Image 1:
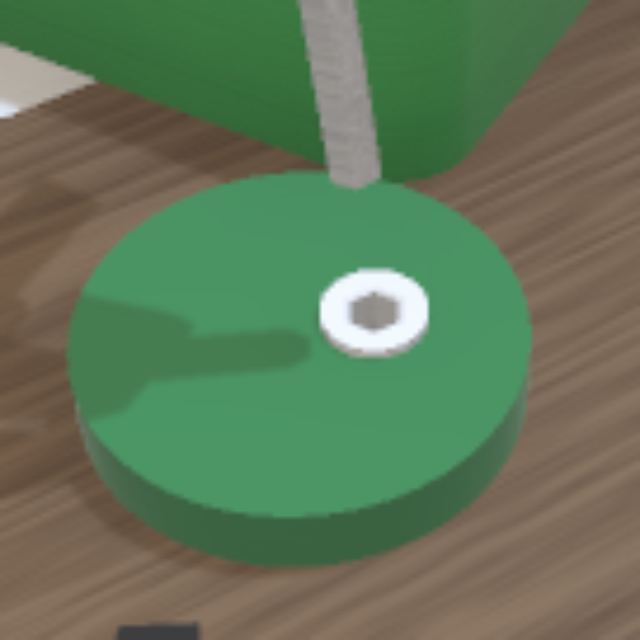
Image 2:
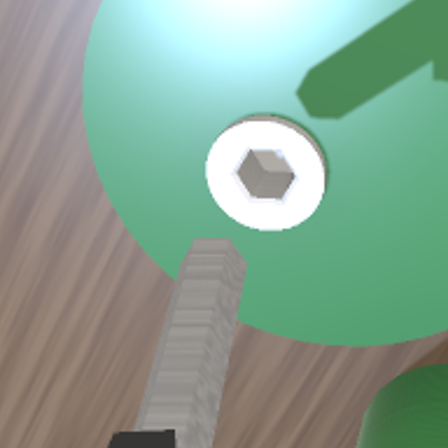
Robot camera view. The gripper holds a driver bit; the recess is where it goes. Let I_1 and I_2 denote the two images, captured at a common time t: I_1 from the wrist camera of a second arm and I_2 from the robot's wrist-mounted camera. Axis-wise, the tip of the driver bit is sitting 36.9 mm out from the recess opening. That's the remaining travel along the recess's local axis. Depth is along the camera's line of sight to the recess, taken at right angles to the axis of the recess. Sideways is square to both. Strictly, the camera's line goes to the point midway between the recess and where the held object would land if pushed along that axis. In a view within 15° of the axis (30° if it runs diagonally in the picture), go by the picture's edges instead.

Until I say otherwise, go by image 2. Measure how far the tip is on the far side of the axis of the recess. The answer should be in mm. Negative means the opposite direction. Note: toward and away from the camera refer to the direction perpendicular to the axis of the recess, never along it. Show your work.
Image 2: tip at (214, 261), recess at (264, 176)
Image 1: tip at (356, 174), recess at (374, 309)
Let g be the gap along the axis, d the offset away from image 2's camera, and s the offset to the right in image 2
s ≈ -1.2 mm
In image 2 it looks 14.2 mm out along the axis: 0.47 g + 0.88 d = 14.2
In image 1 it looks 23.1 mm out along the axis: 0.68 g + 0.4 d + 0.61 s = 23.1
Solving: g = 37.3 mm, d = -3.8 mm
Answer: -3.8

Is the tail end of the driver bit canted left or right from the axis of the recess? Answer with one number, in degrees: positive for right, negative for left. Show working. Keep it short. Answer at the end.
Tip at (214, 261)
30 mm back along its center line: (186, 379)
If it were straight, that would be at (157, 376)
The difference has a component of 27.4 px right
At about 8.0 px/mm, that's 27.4 / 8.0 = 3.4 mm
Its tail end leans asin(3.4 / 30) = 7° that way, so its tip points left
Answer: +7
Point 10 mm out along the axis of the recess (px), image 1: (372, 271)
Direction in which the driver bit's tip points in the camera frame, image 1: [0.13, 0.76, 0.63]
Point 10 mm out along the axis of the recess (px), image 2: (252, 202)
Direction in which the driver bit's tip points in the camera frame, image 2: [0.07, -0.40, 0.91]
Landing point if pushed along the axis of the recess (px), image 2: (266, 156)
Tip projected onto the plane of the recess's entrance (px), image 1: (361, 321)
